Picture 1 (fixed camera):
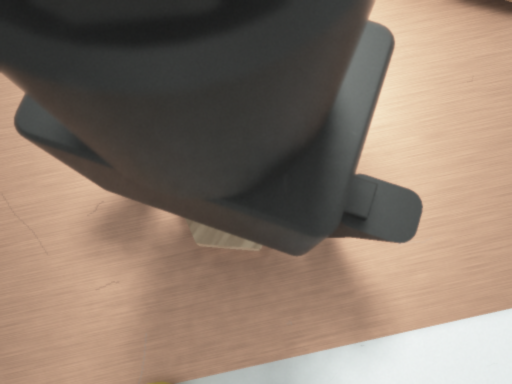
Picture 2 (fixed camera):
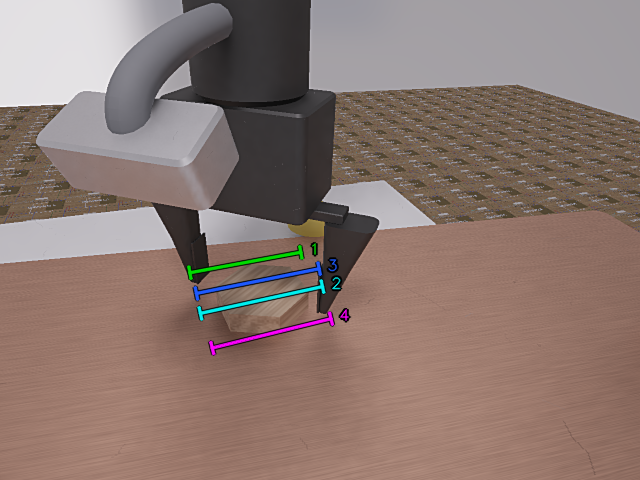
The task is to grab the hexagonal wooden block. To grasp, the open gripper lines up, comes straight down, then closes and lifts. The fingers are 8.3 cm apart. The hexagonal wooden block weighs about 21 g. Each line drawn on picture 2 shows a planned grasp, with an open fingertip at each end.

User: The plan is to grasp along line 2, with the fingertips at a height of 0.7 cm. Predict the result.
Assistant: It's held firmly, and lifts cleanly.
